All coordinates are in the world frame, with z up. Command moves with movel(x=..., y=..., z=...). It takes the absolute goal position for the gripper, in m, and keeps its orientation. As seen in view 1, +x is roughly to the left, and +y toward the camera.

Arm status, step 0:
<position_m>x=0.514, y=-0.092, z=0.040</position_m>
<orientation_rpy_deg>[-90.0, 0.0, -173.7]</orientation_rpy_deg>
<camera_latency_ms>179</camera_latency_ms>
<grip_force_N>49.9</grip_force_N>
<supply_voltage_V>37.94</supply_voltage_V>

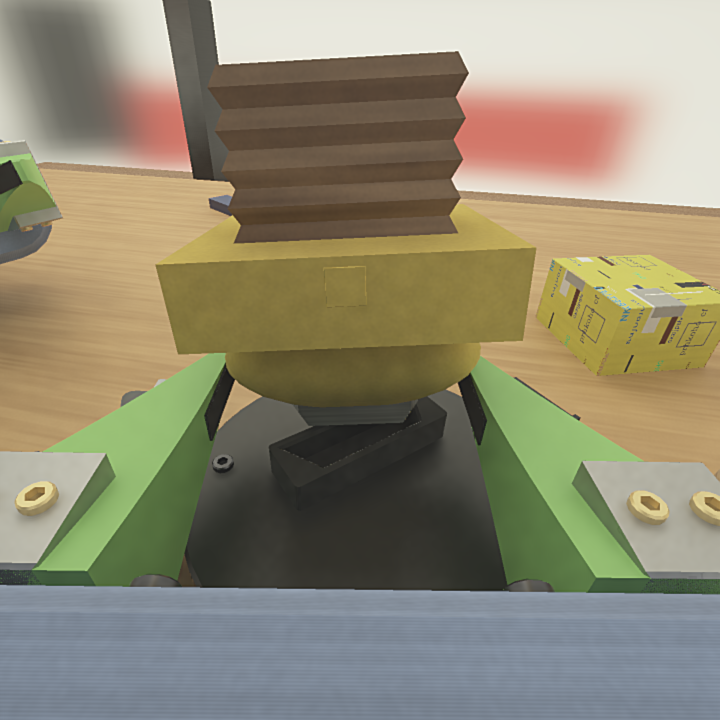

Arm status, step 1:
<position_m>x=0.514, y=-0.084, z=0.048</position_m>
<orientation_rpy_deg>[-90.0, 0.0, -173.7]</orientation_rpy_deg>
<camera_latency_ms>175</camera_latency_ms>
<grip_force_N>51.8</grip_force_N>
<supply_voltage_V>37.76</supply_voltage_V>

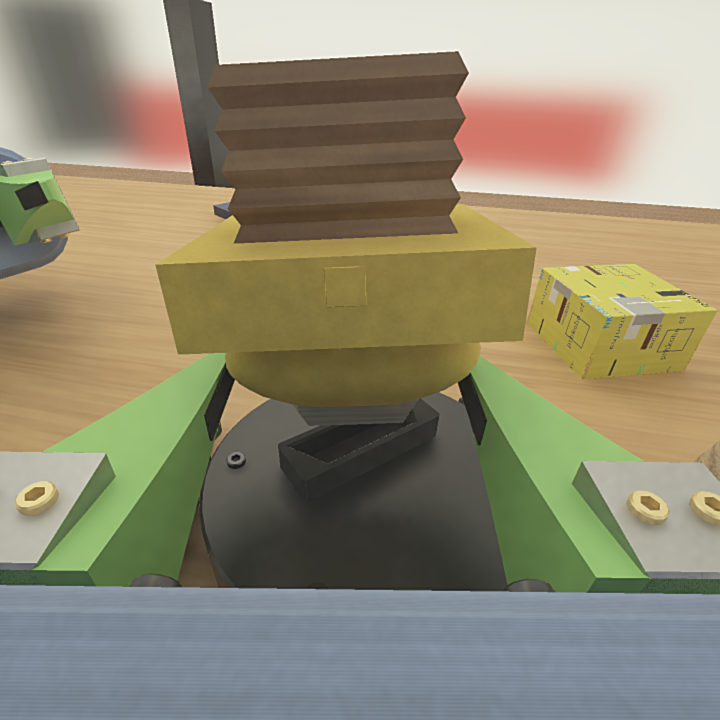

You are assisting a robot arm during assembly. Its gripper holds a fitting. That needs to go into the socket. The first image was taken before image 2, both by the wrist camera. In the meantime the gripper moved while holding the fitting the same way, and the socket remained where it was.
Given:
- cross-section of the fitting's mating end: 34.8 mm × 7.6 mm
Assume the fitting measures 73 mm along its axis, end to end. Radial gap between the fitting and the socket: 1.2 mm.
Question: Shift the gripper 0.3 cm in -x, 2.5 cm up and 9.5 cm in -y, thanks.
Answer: movel(x=0.511, y=-0.179, z=0.073)
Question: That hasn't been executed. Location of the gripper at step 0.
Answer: x=0.514, y=-0.092, z=0.040
